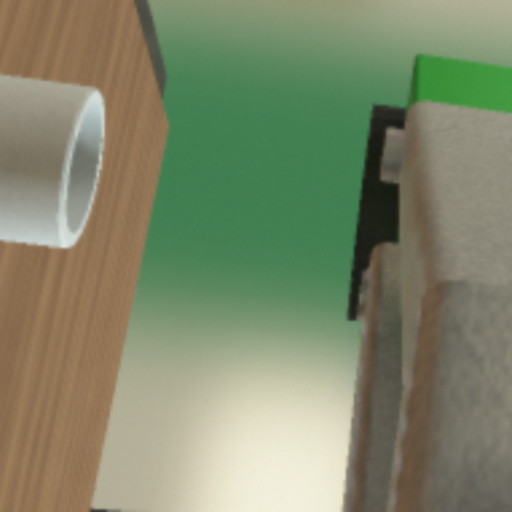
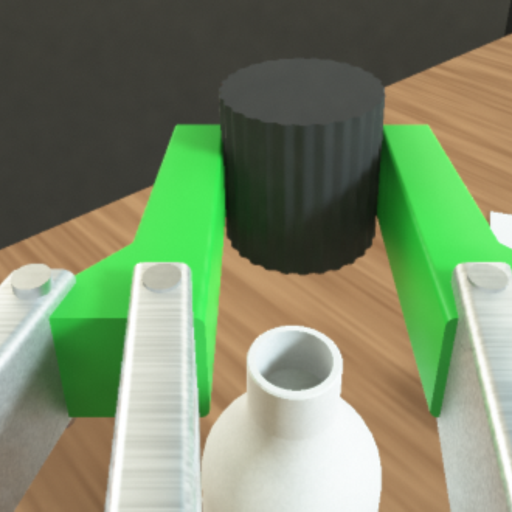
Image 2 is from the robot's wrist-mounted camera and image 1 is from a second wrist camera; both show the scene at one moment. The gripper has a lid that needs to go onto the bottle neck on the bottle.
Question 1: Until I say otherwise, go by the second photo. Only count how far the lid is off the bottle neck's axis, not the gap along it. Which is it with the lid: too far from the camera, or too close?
Too close to the camera, 1.5 mm.

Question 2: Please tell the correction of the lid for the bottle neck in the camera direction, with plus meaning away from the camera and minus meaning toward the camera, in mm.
+1.5 mm

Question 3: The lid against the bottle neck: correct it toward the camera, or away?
away
